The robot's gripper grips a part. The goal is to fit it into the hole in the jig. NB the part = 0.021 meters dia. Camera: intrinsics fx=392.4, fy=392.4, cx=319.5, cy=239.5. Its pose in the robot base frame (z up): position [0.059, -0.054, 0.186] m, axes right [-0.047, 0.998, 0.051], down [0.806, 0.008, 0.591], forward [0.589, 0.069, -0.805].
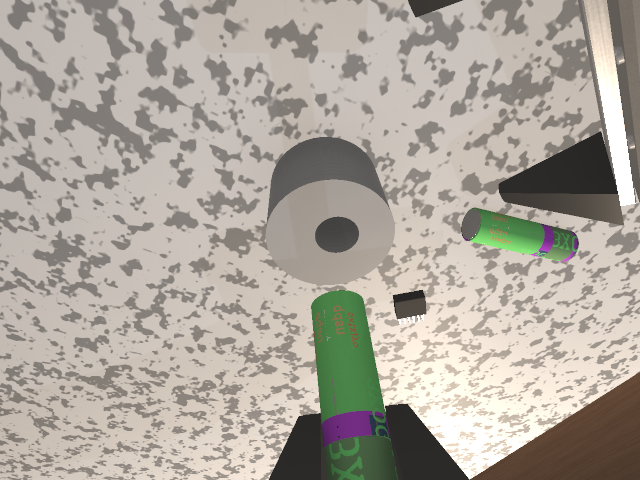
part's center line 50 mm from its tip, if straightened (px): (352, 427)
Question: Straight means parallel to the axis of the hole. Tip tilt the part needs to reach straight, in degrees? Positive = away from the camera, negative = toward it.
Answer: +13°
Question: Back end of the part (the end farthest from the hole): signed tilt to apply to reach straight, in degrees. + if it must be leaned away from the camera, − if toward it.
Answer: -13°
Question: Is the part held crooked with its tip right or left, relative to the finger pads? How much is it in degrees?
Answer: left, 1°
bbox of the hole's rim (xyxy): [314, 216, 358, 252]
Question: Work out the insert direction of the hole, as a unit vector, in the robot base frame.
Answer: [0.00, 0.00, -1.00]
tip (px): (337, 304)
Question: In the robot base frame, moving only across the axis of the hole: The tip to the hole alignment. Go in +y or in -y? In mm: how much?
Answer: +y, 3.8 mm
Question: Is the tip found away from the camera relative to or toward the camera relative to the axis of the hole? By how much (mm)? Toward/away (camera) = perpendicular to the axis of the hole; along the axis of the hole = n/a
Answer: away, 0.2 mm
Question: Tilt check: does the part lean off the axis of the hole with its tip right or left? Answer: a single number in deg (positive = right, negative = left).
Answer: -1
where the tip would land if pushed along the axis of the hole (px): (329, 236)
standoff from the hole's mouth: 45.9 mm
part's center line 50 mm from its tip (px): (356, 441)
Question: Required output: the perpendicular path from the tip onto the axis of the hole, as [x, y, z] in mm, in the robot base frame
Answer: [-0.8, 3.8, 0.0]
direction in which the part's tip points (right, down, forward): [-0.09, -0.75, 0.65]
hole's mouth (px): (337, 235)
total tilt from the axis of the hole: 13°
